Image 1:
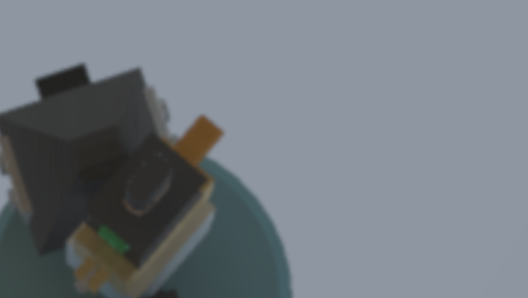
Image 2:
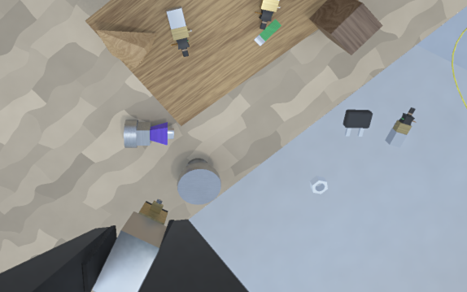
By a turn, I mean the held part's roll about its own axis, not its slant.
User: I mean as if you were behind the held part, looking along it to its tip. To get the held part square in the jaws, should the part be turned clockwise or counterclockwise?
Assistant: counterclockwise
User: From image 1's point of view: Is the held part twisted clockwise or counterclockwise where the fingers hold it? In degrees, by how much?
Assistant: counterclockwise, 31°
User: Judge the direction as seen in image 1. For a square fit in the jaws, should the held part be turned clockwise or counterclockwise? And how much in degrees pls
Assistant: clockwise, 31°
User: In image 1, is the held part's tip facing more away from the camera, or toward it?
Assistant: toward
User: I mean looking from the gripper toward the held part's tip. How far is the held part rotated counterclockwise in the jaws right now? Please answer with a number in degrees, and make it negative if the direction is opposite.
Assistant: -31
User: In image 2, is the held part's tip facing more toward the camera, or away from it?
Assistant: away
